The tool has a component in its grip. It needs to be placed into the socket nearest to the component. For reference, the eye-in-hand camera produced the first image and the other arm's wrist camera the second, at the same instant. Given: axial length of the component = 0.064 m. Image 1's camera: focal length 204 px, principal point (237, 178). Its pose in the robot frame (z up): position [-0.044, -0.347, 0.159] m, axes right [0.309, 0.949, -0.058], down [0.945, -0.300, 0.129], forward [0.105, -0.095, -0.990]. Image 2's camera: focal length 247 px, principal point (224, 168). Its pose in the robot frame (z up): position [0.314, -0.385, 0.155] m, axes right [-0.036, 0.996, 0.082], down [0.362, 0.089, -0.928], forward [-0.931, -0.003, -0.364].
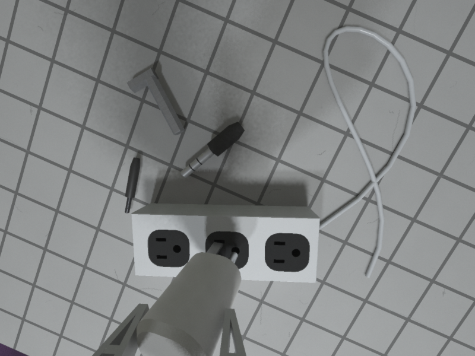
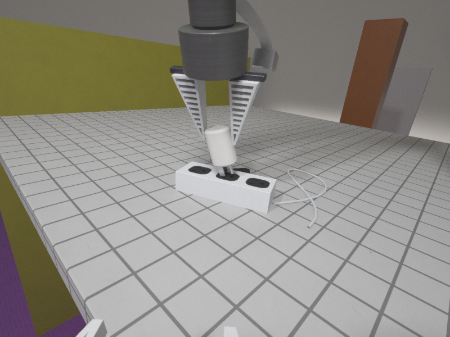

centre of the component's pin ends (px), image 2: (228, 173)
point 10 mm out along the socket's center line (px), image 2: (228, 169)
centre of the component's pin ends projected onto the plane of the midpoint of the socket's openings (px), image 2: (227, 176)
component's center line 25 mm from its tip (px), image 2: (223, 156)
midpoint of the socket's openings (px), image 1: (226, 250)
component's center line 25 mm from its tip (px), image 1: (209, 280)
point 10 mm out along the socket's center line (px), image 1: (225, 258)
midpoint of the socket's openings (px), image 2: (227, 176)
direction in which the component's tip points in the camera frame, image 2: [0.22, 0.88, 0.42]
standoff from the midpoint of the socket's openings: 3.3 mm
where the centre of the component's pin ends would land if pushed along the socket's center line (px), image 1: (226, 250)
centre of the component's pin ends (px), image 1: (226, 253)
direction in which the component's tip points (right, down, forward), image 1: [0.31, -0.28, 0.91]

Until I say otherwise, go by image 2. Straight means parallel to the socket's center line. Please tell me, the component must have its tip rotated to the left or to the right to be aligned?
To the left.

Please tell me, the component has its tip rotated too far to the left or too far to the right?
Too far to the right.
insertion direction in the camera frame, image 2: [-0.08, 0.93, 0.36]

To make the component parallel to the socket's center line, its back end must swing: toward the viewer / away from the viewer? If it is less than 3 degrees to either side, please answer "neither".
away

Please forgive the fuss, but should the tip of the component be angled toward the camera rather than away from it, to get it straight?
Yes
